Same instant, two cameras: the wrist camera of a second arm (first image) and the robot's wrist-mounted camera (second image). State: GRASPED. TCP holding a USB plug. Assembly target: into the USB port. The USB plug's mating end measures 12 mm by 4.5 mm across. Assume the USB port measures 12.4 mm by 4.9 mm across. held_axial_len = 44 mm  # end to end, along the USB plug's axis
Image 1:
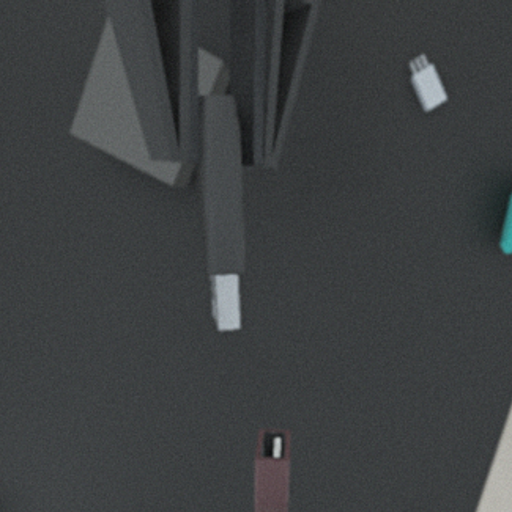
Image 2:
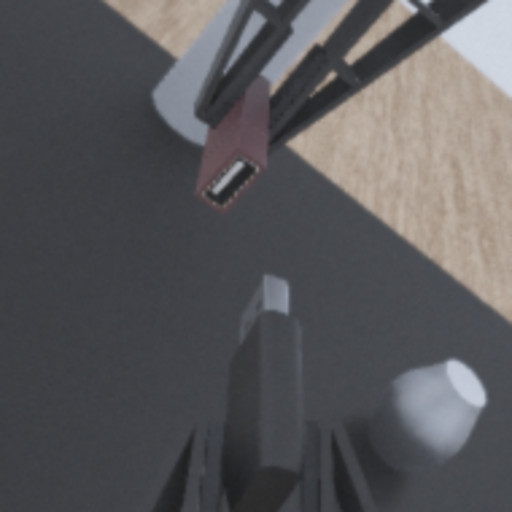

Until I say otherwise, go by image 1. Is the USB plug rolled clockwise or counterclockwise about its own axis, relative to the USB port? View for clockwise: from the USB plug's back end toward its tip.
counterclockwise
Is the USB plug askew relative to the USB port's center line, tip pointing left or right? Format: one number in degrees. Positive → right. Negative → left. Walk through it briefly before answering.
Tip at [226, 322]
30 mm back along its center line: [218, 179]
If it were straight, that would be at [224, 180]
The difference has a component of 6.3 px left
At about 4.96 px/mm, that's 6.3 / 4.96 = 1.3 mm
Its back end leans asin(1.3 / 30) = 2° that way, so its tip points right
So: +2
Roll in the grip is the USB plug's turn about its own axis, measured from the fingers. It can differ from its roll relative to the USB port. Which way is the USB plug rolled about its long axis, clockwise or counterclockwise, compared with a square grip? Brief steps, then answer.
Across its tip, its midline runs from [216, 323] to [236, 322]
Square in the fingers, that would run from [217, 324] to [234, 321]
So it's rolled about 24° clockwise
So: clockwise
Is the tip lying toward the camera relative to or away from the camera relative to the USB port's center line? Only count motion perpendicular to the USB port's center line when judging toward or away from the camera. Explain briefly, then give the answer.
Image 1: tip at [226, 322], USB port at [273, 444]
Image 2: tip at [263, 299], USB port at [230, 182]
Let g be the gap along the axis, d the offset away from image 1's camera, and s the offset to the right in image 1
s ≈ -11.2 mm
In image 1 it looks 26.8 mm out along the axis: 0.88 g + 0.48 d + 0.02 s = 26.8
In image 2 it looks 21.4 mm out along the axis: 0.52 g + 0.76 d - 0.39 s = 21.4
Solving: g = 29.5 mm, d = 2.2 mm
So: away
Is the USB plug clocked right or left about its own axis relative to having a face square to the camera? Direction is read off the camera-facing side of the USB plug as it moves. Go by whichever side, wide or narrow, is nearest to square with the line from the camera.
right
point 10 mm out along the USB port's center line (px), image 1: [274, 406]
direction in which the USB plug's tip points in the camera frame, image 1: [0.01, 0.93, 0.36]
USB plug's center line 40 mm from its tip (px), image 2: [264, 472]
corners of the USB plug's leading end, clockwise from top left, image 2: [266, 273], [288, 280], [261, 325], [240, 318]
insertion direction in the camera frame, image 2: [-0.03, -0.50, 0.87]
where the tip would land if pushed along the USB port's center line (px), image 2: [268, 214]
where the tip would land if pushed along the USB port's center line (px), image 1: [227, 439]
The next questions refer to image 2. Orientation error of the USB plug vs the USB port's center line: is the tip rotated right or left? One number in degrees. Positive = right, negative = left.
-2
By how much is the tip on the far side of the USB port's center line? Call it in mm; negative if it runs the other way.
+7.5
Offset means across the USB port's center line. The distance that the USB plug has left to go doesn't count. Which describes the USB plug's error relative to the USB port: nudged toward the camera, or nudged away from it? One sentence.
It's nudged away from the camera.
